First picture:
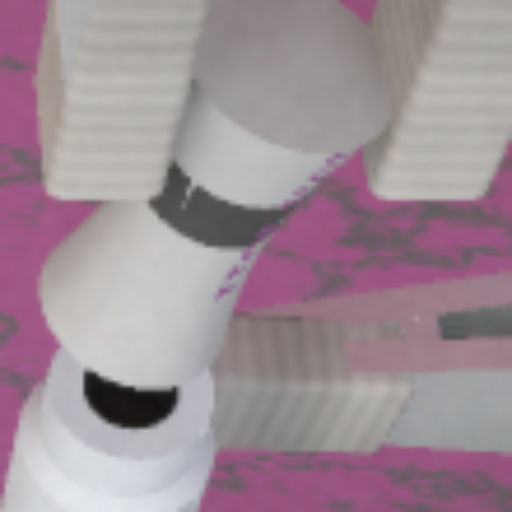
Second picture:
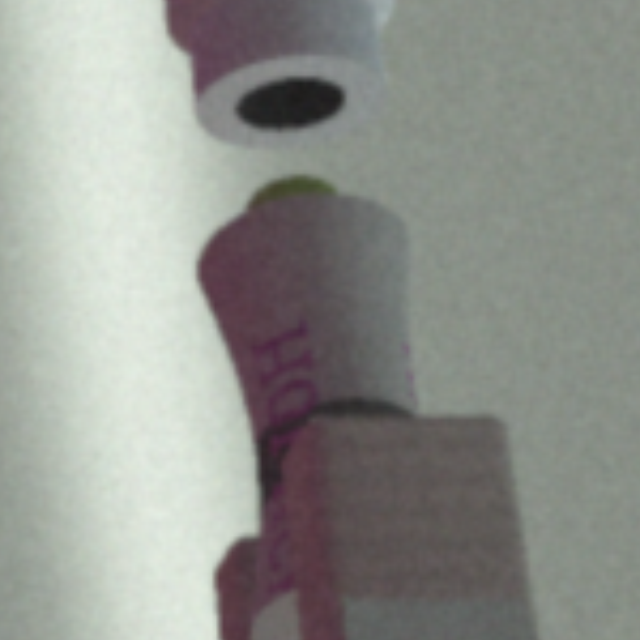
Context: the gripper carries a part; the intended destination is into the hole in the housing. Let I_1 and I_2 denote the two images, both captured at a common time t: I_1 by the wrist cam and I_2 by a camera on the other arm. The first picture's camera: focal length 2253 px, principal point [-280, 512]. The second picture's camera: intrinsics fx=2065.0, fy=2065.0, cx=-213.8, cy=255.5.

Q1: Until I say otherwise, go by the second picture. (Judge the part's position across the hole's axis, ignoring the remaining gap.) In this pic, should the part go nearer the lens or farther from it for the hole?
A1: Nearer

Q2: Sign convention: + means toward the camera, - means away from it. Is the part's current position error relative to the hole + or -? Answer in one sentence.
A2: The error is -.

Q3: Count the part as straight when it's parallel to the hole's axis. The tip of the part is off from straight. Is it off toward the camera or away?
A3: away

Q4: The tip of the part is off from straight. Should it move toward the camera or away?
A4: toward

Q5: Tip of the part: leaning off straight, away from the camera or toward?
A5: Away

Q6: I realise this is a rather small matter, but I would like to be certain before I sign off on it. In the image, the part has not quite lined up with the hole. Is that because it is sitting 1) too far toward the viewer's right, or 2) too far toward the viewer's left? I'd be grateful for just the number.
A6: 2

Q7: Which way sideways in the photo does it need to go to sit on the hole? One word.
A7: right

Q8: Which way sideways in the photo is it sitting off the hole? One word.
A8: left

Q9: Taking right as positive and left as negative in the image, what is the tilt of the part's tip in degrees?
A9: -3°
